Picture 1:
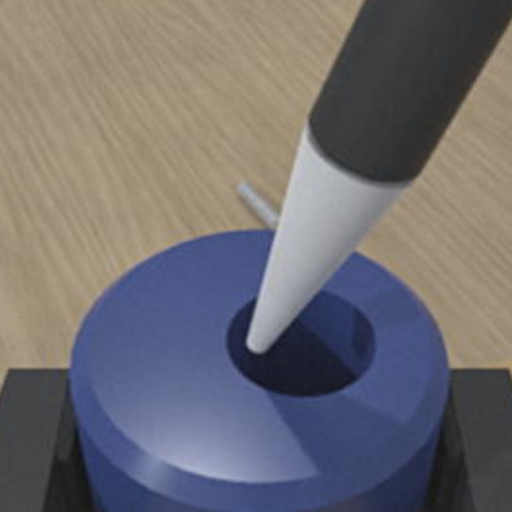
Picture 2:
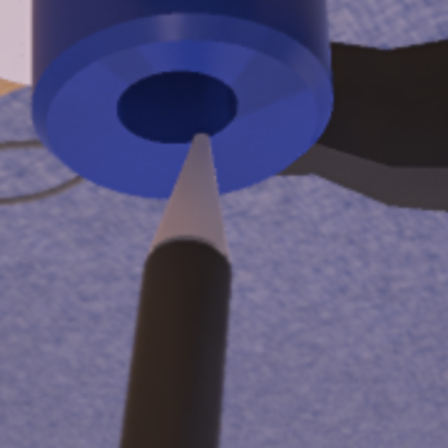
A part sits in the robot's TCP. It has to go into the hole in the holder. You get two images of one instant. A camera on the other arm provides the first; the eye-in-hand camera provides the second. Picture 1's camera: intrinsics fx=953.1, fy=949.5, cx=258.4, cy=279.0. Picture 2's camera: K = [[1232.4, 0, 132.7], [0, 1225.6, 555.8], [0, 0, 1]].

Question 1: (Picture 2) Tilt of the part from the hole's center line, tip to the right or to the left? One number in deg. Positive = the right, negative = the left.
+5

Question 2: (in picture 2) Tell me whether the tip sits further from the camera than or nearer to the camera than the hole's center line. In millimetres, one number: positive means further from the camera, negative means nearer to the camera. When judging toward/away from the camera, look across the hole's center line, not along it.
+5

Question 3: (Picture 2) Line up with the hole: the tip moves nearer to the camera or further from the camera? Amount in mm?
nearer, 5 mm

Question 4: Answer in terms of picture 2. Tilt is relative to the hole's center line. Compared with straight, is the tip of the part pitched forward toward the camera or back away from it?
The tip is pitched back away from the camera.

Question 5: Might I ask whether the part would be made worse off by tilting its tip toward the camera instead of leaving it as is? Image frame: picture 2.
No
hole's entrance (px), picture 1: (301, 339)
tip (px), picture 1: (256, 345)
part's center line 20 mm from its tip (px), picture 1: (328, 210)
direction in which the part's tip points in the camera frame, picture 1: [-0.36, 0.71, 0.60]
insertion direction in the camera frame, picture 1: [0.00, 0.73, 0.68]
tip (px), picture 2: (201, 140)
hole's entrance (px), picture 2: (177, 109)
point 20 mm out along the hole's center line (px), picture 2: (180, 234)
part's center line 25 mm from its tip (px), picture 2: (189, 255)
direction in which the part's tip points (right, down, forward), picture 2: [0.10, -0.82, 0.57]
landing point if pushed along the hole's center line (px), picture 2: (201, 127)
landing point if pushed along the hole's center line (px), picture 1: (256, 357)
